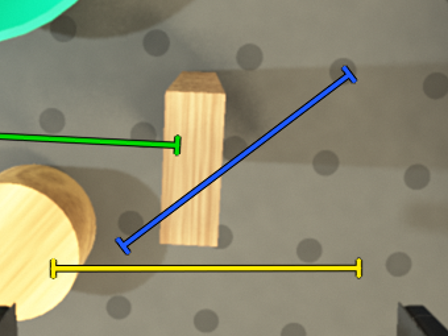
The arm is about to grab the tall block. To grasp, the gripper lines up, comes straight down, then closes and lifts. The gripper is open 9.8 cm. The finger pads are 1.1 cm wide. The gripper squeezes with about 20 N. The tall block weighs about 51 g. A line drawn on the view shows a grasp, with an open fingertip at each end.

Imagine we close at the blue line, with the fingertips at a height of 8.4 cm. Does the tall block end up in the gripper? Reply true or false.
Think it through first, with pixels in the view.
Open fingertips: (123, 245) and (349, 74)
Way in: clear.
The fingers overlap it by 3.9 cm from their tips.
Width at the pads: 2.6 cm
Once gripped, the pads press on it head-on.
Weight: about 51 g
Center of mass: (195, 135), 1.6 cm horizontally from the middle of where it's gripped
The pads can hold that.
Answer: true
